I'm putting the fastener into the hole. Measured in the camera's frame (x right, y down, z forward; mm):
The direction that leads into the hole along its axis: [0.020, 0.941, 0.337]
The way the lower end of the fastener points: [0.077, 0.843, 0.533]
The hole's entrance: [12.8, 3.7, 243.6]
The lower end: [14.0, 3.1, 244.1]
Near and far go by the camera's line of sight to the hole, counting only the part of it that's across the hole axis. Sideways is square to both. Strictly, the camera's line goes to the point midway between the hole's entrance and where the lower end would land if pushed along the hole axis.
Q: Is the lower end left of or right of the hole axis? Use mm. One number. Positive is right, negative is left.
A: 1.2
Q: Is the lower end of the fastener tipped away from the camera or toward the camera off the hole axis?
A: Away
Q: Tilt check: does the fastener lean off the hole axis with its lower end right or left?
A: Right
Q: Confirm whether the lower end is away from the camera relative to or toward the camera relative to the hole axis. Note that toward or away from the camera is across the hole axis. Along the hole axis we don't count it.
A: Away
